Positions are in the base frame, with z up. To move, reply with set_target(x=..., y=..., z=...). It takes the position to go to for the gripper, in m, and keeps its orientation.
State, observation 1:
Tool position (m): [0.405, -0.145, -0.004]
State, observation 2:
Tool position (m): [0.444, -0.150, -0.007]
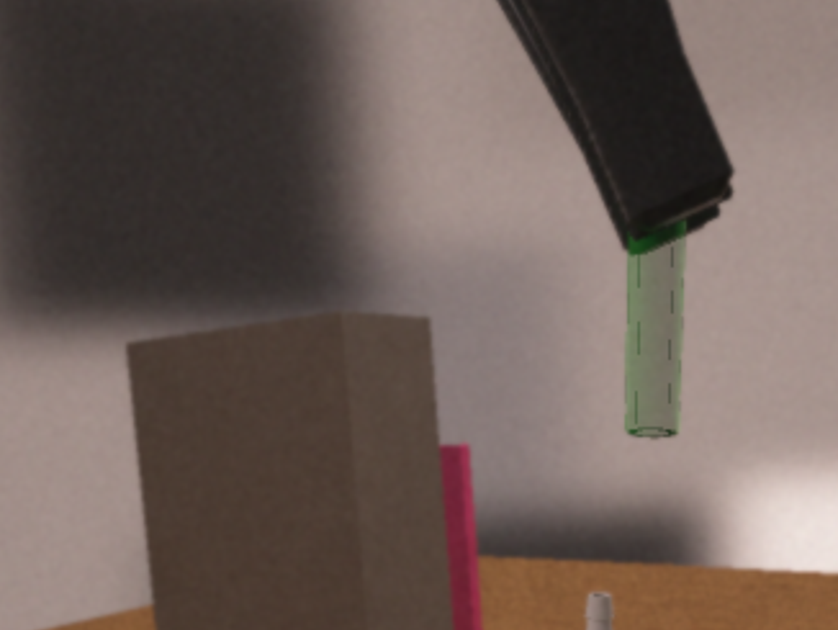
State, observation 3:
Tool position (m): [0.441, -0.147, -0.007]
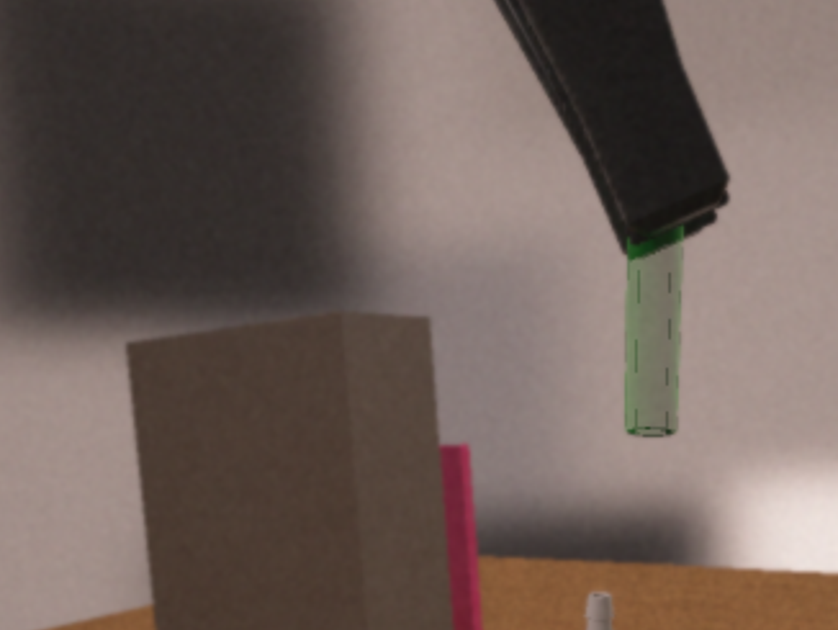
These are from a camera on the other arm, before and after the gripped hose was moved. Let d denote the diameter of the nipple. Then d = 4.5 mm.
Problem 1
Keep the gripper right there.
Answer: set_target(x=0.441, y=-0.147, z=-0.007)

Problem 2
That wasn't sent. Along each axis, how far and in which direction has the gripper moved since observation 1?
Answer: [0.036, -0.002, -0.003]
